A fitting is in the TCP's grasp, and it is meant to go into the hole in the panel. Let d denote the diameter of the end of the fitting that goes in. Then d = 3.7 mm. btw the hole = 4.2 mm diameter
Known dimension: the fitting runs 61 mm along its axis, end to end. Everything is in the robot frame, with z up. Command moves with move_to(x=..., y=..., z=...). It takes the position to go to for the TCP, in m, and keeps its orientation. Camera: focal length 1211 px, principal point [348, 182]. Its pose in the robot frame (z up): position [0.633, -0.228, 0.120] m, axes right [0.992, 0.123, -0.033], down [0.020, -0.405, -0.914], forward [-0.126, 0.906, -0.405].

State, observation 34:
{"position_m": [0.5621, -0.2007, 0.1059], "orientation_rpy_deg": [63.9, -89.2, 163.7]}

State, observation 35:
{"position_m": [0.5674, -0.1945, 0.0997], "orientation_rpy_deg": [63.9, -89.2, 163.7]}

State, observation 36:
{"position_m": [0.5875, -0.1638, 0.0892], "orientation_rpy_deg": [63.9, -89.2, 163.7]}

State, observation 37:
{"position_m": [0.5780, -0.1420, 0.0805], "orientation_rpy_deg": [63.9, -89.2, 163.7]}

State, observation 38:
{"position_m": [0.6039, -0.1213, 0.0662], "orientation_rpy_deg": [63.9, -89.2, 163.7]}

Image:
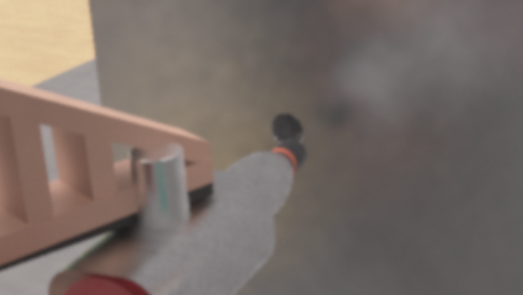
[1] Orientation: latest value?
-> [63.9, -89.2, 163.7]
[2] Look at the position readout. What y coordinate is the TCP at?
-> -0.1213 m
